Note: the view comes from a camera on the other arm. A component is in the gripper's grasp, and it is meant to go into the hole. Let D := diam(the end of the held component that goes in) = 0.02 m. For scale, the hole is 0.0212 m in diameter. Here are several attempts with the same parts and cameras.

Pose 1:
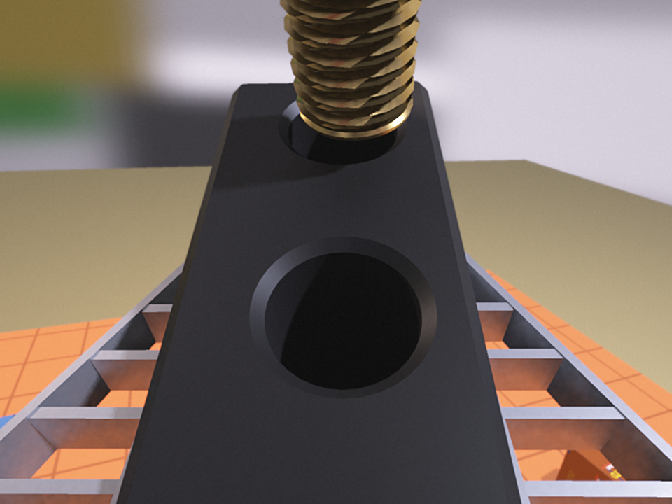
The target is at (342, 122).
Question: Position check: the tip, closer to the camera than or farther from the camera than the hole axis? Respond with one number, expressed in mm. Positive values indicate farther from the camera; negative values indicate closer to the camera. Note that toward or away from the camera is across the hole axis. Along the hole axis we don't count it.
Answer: -4.6

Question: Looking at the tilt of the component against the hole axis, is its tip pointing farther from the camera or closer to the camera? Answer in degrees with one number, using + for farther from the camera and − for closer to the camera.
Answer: +2

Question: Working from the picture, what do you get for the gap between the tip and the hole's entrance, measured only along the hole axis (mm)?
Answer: 6.3 mm

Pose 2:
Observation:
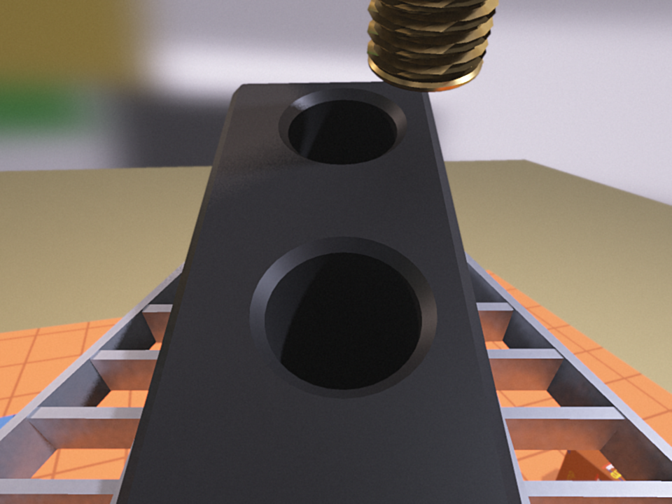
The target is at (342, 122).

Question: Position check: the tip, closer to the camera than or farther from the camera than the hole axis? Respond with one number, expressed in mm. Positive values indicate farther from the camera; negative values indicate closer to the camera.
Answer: +2.0

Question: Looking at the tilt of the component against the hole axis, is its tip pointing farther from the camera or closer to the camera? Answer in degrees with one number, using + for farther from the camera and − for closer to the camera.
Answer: 0

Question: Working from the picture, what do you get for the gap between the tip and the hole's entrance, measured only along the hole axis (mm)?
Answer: 11.1 mm

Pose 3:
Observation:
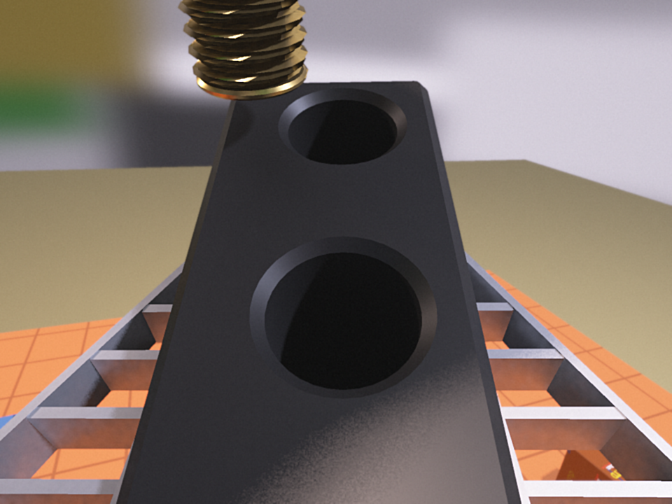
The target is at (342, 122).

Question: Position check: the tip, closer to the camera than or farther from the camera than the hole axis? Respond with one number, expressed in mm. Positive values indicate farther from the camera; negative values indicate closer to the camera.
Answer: +2.6

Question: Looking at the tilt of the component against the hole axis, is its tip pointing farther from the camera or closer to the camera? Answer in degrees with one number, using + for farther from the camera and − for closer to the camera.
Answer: -8

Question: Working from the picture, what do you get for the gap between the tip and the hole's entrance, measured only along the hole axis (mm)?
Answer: 8.8 mm

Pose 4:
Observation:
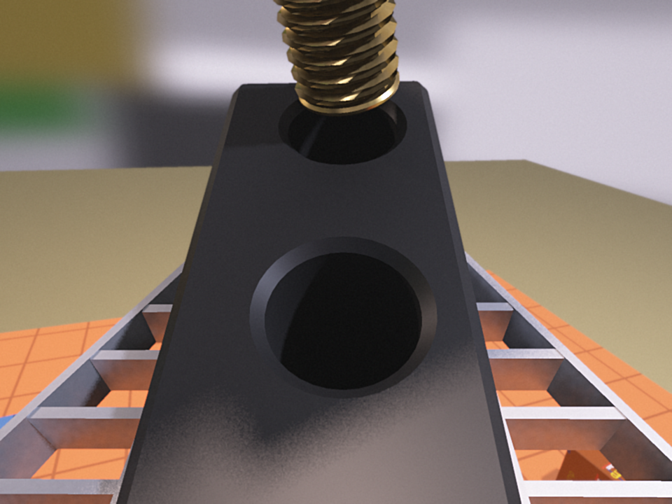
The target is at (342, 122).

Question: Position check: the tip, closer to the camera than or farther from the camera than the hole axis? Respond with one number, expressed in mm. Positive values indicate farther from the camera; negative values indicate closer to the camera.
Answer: +5.0

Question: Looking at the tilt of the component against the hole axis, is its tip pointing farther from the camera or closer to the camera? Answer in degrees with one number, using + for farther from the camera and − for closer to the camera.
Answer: -2

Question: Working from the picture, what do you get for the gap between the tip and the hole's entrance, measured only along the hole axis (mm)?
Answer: 3.8 mm

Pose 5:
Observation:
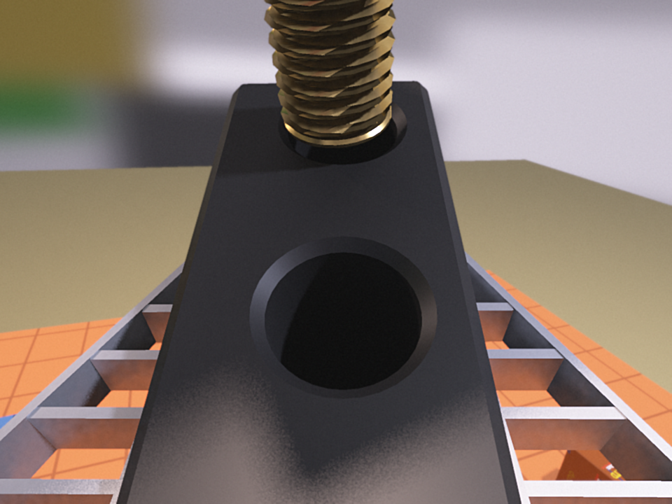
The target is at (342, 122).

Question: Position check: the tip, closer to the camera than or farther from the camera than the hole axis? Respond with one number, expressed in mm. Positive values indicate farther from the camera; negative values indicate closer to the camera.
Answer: -2.7

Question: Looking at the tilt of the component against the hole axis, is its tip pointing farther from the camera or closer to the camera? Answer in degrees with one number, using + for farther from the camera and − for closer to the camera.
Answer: -3

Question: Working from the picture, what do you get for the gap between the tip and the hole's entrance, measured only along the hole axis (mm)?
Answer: 2.7 mm

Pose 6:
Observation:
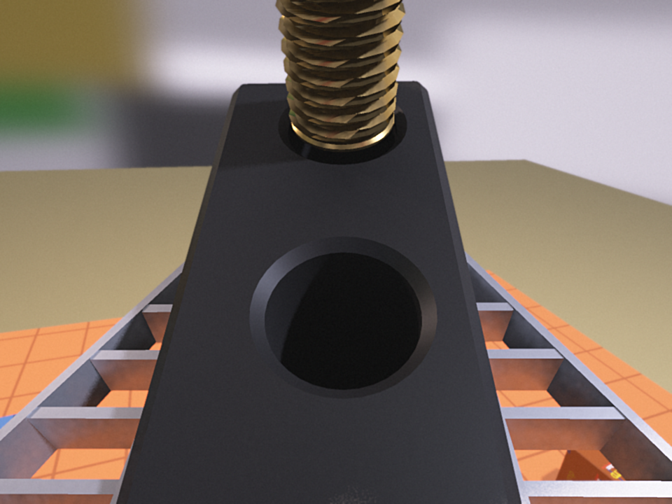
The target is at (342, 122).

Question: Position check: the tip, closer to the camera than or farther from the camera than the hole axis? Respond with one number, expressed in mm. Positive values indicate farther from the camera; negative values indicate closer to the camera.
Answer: 0.0

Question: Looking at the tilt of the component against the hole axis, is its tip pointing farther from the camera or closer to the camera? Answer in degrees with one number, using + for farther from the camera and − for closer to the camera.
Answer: 0

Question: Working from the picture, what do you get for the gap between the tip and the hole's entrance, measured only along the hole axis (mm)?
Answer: 0.1 mm
